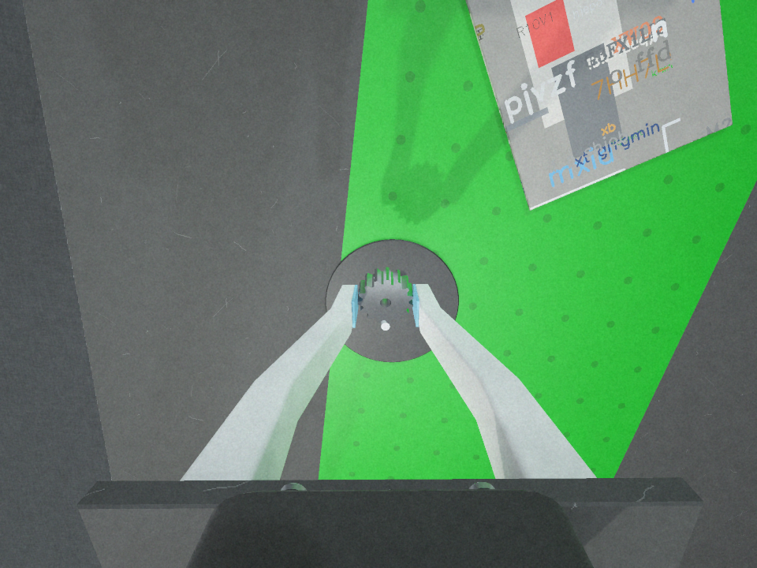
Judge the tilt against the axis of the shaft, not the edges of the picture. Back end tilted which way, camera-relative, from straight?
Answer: Away from the camera.
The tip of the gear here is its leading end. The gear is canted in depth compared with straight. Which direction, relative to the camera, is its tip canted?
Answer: Toward the camera
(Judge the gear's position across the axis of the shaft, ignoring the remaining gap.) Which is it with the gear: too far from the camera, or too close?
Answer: Too close to the camera, 33 mm.
